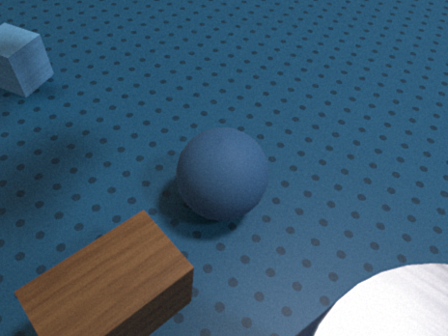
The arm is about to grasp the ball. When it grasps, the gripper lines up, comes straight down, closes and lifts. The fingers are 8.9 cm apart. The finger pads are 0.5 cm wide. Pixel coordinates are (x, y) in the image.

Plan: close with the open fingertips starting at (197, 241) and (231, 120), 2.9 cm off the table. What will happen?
It's held firmly, and lifts cleanly.
